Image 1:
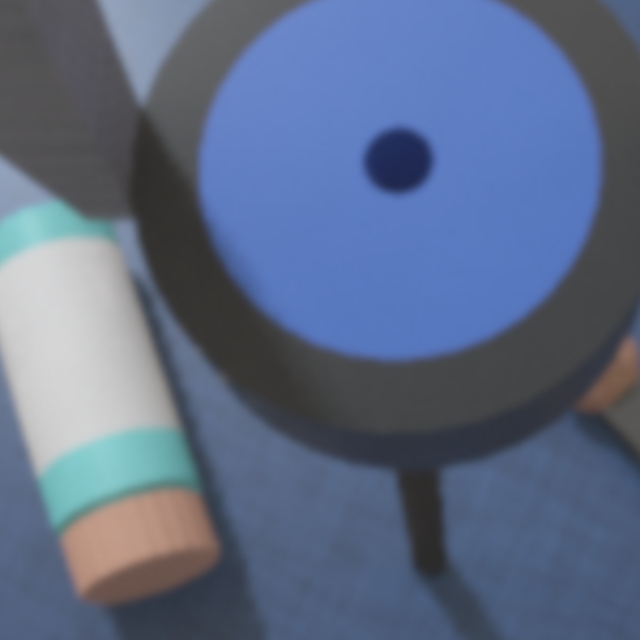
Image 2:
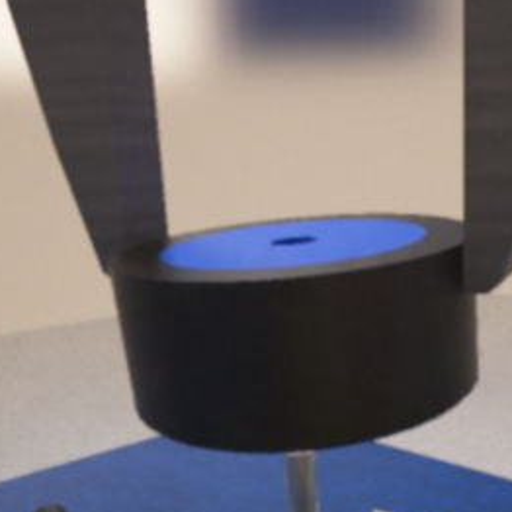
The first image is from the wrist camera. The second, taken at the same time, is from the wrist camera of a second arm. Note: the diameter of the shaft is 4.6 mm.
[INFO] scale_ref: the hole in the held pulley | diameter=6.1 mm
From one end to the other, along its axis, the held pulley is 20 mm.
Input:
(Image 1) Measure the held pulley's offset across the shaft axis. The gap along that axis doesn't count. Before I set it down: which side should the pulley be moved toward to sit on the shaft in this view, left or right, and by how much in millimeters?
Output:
Left, 3 millimeters
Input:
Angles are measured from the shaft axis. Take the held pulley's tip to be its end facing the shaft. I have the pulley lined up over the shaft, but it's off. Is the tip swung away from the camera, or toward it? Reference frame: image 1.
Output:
Away from the camera.
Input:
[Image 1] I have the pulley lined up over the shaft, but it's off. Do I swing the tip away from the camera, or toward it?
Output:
Toward the camera.
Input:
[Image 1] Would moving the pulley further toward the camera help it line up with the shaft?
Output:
No
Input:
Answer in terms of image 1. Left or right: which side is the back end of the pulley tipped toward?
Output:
Left
